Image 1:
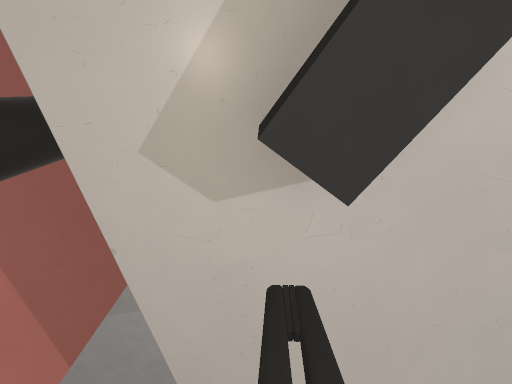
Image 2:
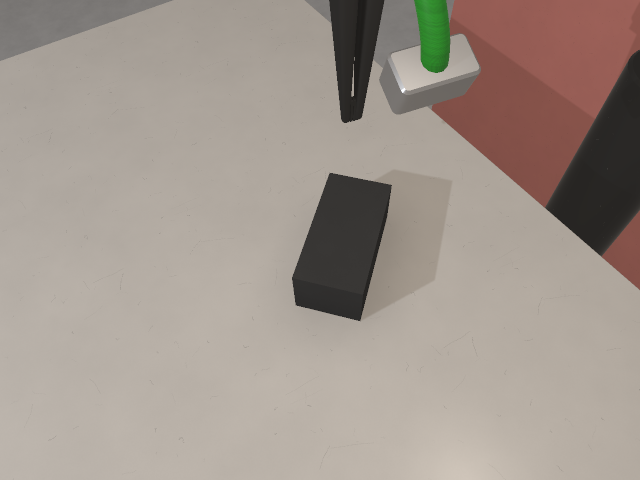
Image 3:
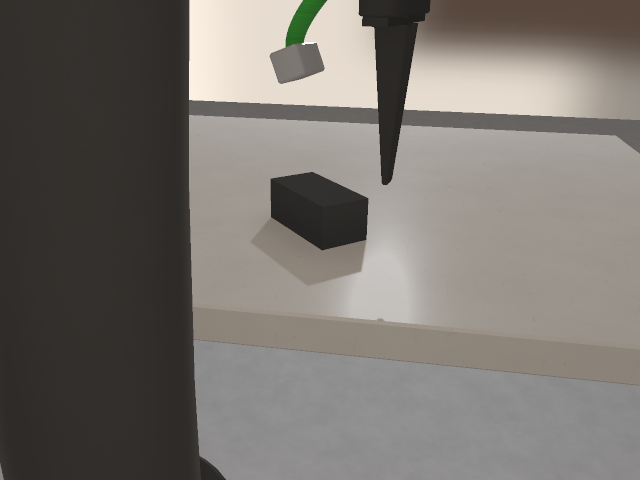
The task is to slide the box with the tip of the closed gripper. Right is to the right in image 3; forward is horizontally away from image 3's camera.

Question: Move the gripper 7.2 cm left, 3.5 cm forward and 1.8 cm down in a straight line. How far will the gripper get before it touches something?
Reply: All the way
